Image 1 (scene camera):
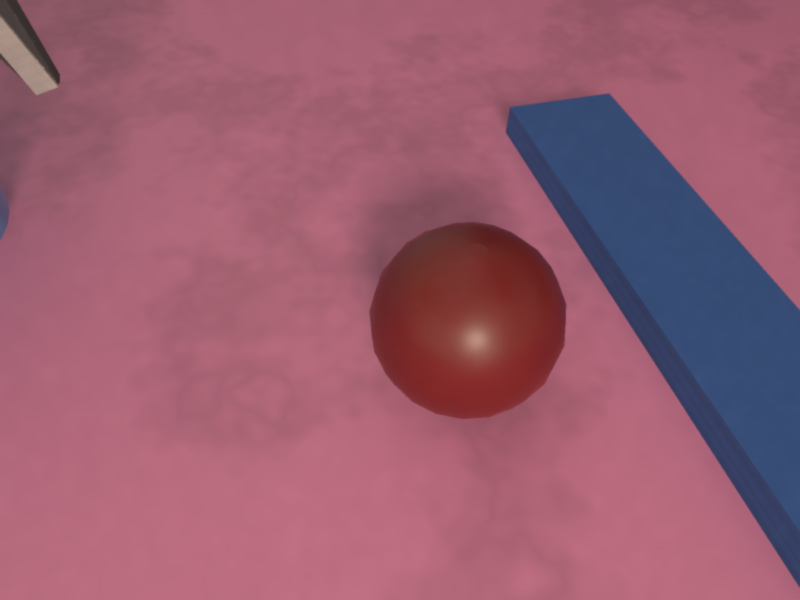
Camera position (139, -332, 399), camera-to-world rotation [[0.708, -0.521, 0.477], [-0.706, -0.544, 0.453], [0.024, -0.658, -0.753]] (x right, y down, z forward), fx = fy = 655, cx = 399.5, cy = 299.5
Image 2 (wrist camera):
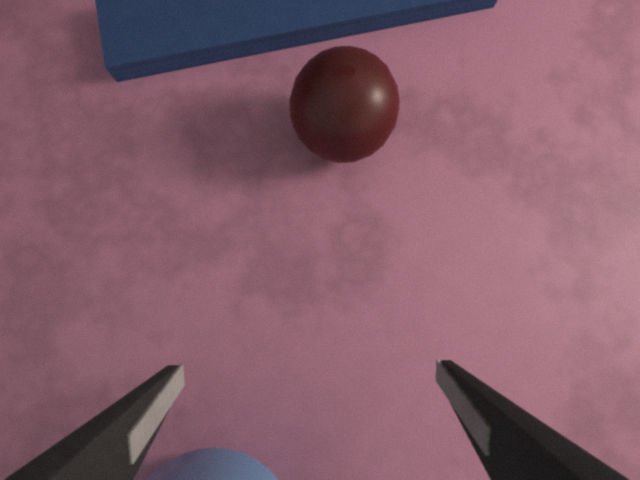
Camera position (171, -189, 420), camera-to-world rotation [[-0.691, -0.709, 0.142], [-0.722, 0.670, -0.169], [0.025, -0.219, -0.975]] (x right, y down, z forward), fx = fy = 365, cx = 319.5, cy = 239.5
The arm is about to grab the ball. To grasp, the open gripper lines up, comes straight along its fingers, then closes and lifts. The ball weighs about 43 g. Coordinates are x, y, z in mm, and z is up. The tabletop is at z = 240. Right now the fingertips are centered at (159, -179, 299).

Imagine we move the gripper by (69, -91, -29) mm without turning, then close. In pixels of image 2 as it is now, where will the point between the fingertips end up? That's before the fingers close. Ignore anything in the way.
(351, 104)

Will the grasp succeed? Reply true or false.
true

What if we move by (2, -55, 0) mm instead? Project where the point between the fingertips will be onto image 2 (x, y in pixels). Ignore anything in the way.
(424, 251)

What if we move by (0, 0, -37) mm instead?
(310, 360)

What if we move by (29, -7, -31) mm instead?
(275, 294)
